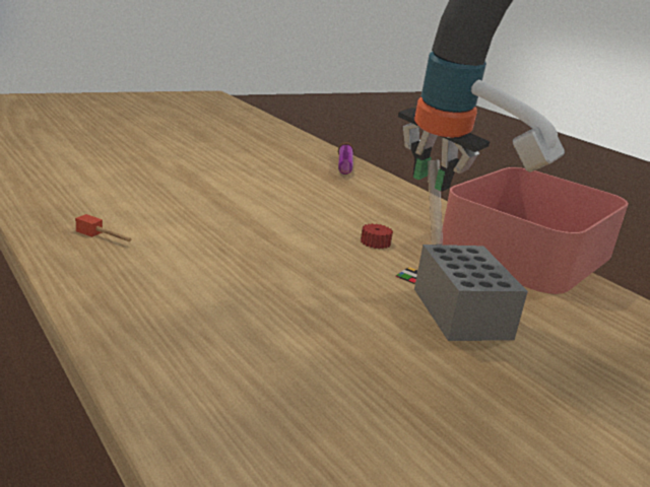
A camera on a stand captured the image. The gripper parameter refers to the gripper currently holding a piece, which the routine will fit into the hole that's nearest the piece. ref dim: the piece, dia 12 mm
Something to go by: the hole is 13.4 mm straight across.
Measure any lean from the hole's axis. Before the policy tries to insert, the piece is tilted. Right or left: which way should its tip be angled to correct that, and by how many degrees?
Left, 14 degrees
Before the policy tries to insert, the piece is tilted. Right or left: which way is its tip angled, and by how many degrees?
Right, 14 degrees
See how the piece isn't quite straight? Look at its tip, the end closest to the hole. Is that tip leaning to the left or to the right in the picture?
Right
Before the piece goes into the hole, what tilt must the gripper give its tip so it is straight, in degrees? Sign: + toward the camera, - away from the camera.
-15°
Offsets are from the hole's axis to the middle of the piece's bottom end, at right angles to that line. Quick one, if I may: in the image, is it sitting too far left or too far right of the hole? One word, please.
left
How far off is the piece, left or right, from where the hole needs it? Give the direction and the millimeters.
3.5 mm left
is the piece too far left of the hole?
yes
